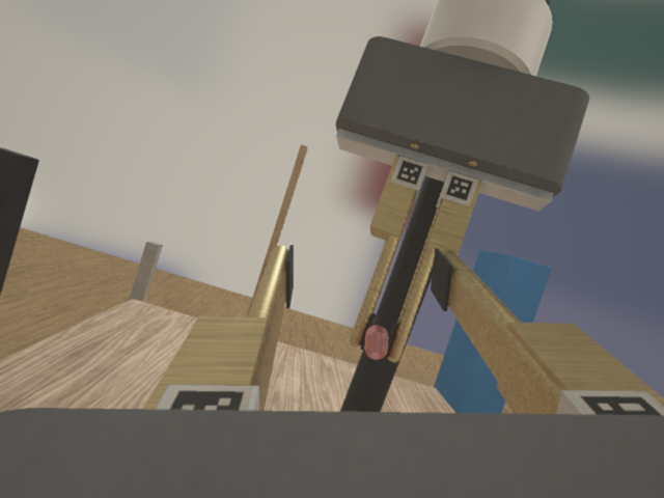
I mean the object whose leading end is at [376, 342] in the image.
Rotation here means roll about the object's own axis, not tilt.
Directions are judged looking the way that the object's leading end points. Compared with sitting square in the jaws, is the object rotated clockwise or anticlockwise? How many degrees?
17° clockwise
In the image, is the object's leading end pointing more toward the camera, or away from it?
toward
